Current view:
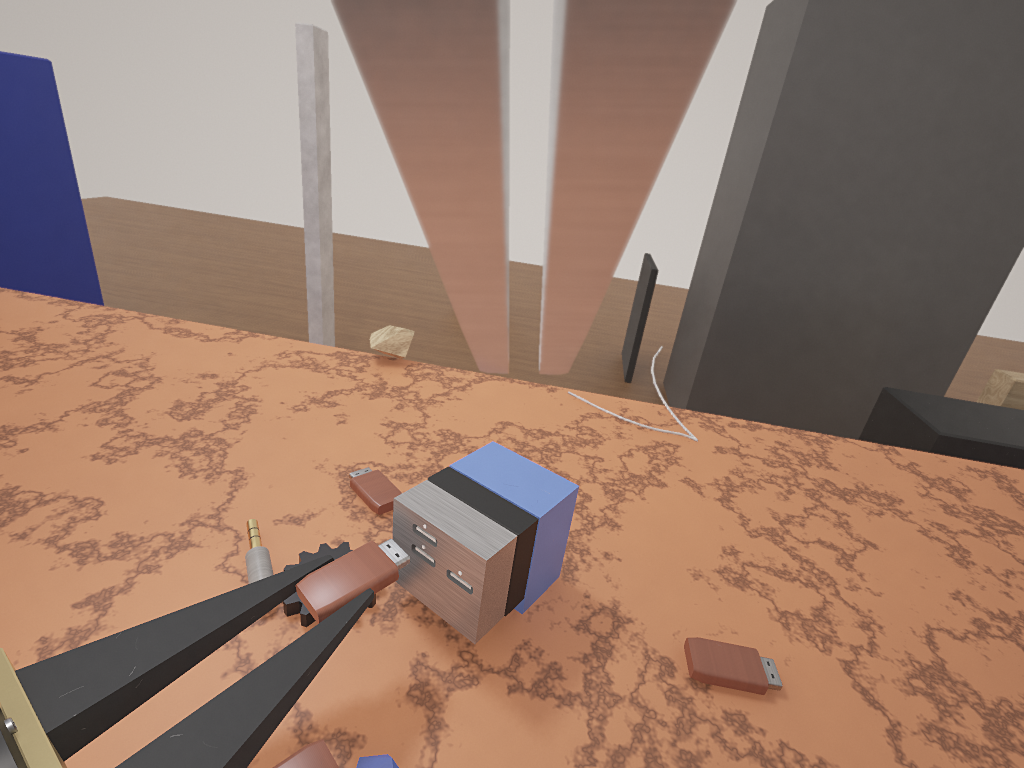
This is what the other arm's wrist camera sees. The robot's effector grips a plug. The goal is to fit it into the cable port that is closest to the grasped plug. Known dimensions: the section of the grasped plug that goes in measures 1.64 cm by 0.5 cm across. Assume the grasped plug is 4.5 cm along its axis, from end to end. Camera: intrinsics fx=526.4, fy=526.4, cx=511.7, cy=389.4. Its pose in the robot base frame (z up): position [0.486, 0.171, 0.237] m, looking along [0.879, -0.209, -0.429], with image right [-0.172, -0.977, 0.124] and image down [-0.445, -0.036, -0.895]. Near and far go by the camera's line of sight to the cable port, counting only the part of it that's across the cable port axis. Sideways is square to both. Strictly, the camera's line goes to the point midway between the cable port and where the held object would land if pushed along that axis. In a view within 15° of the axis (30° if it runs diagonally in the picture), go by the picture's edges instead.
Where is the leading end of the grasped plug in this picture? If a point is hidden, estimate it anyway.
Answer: x=400, y=550
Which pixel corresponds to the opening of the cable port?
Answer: x=424, y=535
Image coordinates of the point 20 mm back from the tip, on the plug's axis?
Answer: x=362, y=572
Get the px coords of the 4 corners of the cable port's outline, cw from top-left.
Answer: x=412, y=522, x=437, y=539, x=436, y=548, x=412, y=531
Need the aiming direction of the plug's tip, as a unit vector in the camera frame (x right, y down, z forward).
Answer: [0.71, -0.29, 0.64]
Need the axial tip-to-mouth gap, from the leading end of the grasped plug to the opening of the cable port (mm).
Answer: 15
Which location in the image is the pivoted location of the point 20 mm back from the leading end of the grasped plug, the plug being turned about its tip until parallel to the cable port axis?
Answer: x=365, y=573
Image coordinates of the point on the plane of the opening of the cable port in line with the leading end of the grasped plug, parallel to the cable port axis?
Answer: x=423, y=535
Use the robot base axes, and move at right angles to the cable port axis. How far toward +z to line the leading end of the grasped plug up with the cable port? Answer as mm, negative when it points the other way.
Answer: 0
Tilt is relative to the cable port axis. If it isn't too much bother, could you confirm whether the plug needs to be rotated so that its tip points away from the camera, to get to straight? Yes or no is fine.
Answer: Yes
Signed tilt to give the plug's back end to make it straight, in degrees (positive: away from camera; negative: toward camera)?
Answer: -8°
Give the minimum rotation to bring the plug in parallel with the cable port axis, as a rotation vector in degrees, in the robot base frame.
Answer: [3, 3, 8]
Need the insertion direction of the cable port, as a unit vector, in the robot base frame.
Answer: [0.68, -0.74, 0.00]
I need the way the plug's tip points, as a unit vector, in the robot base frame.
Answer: [0.57, -0.82, 0.08]
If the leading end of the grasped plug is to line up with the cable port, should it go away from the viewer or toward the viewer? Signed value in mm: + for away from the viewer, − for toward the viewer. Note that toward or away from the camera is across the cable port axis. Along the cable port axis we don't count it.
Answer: -1
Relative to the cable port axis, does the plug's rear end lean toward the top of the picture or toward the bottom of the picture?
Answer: Up
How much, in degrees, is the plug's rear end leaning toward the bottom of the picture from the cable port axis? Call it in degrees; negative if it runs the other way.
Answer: -4
